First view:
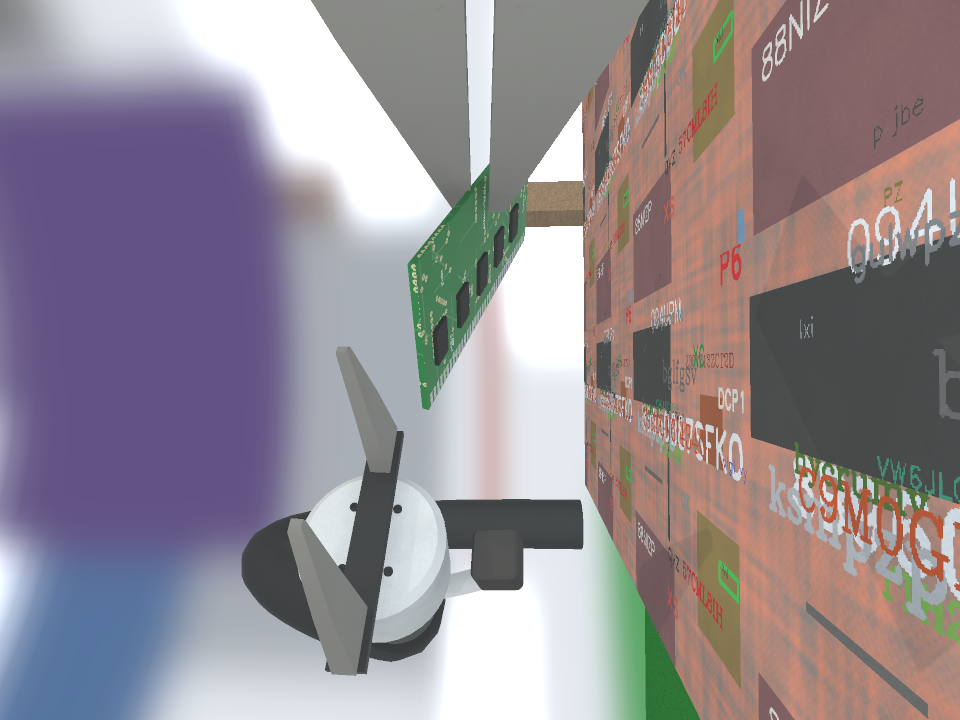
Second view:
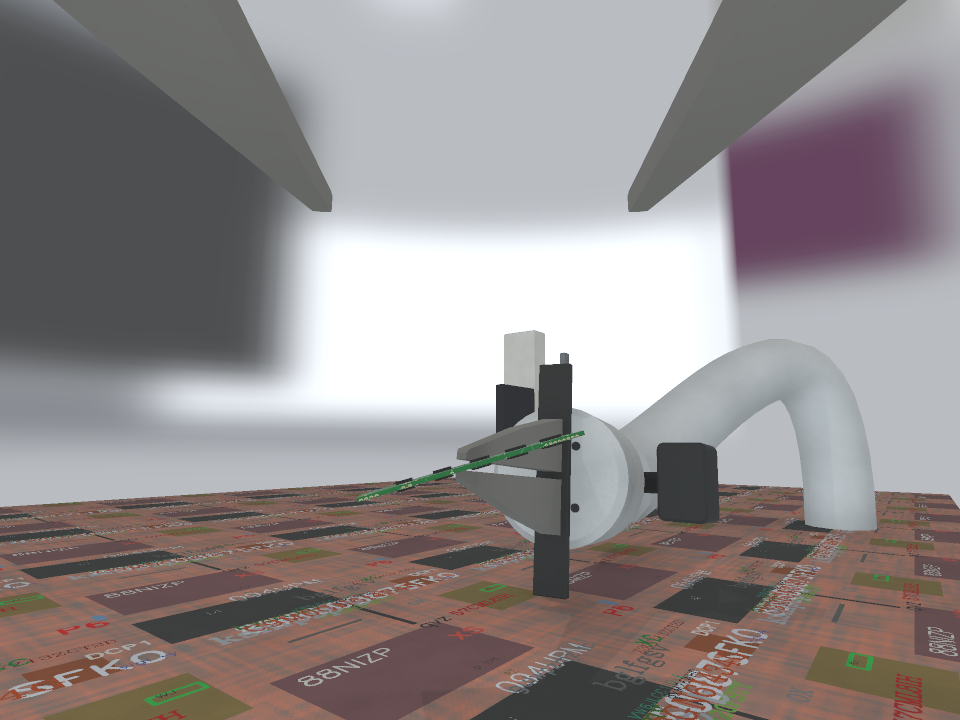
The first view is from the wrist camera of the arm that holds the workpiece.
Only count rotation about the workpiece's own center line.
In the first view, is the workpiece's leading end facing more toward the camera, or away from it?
Away

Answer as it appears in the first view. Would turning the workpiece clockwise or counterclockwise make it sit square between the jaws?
Counterclockwise

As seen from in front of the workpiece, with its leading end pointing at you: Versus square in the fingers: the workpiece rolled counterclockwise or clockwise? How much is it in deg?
19 deg counterclockwise
